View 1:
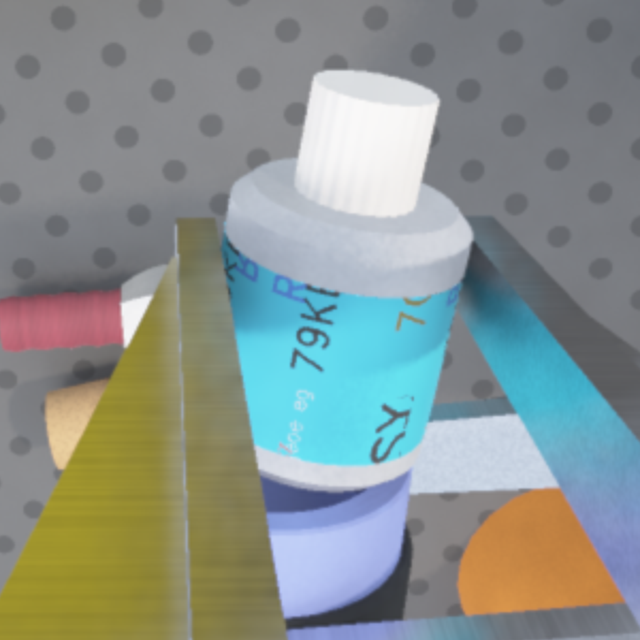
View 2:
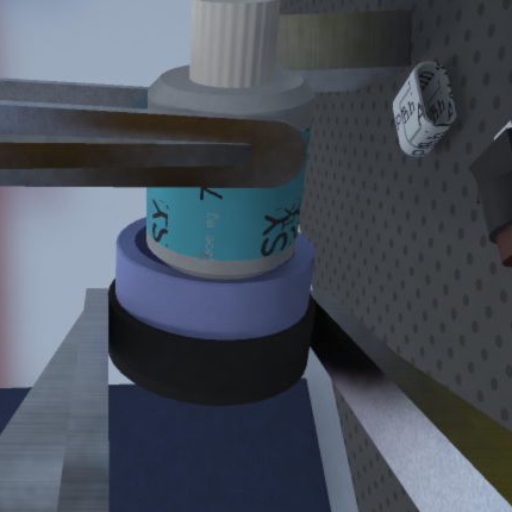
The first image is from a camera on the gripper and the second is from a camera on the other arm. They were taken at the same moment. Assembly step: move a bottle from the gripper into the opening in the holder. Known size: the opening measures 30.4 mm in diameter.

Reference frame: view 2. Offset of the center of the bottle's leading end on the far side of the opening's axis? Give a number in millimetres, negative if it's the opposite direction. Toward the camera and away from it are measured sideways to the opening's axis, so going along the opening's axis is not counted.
-6
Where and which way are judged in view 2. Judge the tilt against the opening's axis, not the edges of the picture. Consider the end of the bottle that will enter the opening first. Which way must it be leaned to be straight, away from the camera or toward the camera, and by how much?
Toward the camera, 4°
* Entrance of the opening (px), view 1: (252, 440)
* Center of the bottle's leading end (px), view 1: (304, 435)
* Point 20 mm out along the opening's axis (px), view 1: (268, 284)
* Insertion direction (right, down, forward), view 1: [-0.06, 0.94, 0.33]
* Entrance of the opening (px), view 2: (214, 241)
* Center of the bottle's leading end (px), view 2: (219, 249)
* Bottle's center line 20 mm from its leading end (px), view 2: (226, 142)
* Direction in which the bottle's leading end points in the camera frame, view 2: [0.02, 0.87, 0.50]
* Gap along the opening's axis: 1 mm
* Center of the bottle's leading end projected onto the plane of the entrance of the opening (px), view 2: (218, 254)
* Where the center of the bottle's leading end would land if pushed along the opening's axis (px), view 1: (303, 443)
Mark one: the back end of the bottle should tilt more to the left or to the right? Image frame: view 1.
left
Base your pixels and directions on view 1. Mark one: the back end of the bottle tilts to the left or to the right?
right
